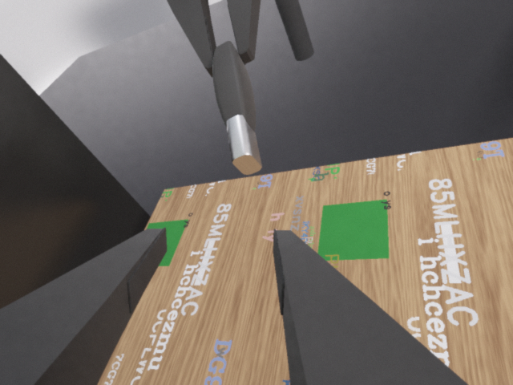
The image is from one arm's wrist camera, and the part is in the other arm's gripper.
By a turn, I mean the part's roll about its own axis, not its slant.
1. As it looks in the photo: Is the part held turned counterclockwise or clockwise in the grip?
counterclockwise

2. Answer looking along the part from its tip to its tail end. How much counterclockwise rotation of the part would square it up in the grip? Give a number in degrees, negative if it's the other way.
-5
